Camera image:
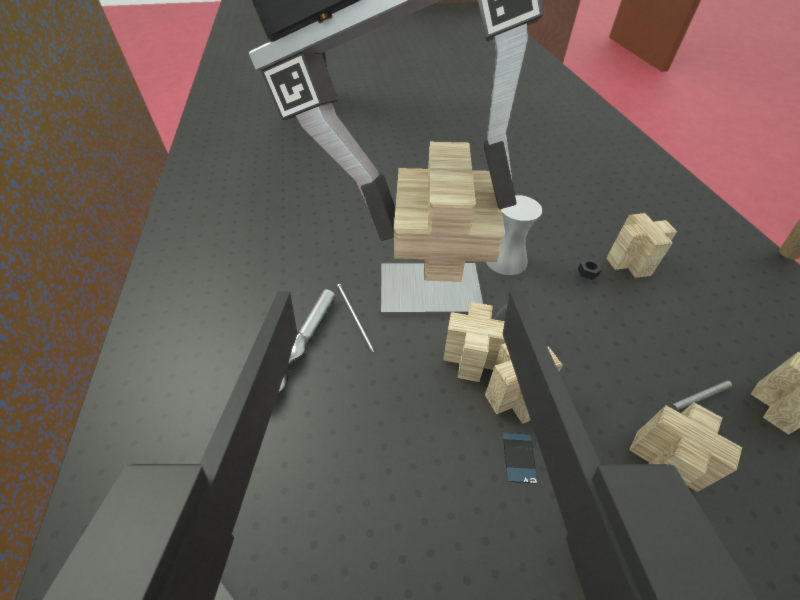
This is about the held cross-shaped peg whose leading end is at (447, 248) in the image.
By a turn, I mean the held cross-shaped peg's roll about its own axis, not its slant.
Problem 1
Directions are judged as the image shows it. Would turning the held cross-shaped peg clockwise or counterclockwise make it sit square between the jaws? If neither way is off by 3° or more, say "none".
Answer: Counterclockwise
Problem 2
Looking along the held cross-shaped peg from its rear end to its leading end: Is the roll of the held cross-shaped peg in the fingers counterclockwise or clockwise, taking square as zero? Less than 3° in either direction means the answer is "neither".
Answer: Counterclockwise
